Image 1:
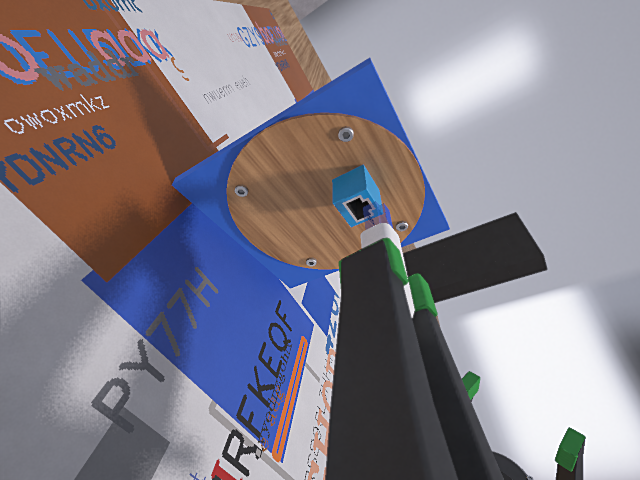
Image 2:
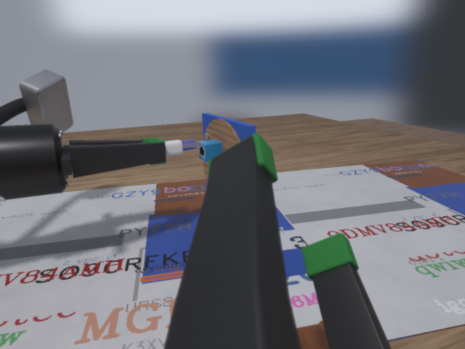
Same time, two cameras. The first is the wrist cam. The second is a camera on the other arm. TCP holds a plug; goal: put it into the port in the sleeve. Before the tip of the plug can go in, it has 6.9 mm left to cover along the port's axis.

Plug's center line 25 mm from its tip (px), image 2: (170, 148)

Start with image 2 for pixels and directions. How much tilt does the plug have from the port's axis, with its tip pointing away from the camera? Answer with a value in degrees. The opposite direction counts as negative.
1

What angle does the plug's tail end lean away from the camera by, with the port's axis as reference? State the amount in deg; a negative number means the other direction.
-1
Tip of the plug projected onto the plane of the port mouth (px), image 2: (201, 143)
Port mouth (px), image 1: (358, 209)
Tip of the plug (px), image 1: (375, 211)
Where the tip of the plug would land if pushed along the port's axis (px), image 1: (374, 201)
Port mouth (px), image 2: (201, 151)

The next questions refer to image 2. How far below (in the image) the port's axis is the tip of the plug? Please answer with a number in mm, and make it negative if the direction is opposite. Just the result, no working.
-8.1

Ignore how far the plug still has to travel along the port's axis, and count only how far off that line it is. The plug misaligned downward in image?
No
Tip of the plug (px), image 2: (194, 144)

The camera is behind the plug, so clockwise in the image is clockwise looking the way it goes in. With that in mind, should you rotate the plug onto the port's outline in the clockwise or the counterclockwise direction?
Rotate it in the clockwise direction.

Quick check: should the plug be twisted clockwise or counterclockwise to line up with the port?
clockwise
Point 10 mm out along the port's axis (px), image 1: (359, 223)

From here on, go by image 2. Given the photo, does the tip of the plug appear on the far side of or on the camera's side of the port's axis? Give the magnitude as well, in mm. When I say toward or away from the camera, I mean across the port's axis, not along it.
Camera's side, 1.8 mm

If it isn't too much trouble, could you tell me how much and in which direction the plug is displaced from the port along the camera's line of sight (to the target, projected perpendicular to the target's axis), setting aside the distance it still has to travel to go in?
1.8 mm toward the camera
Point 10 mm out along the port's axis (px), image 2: (192, 153)

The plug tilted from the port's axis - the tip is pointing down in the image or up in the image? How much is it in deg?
0°
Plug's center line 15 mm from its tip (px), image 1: (379, 235)
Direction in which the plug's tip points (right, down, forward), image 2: [0.88, -0.18, 0.44]
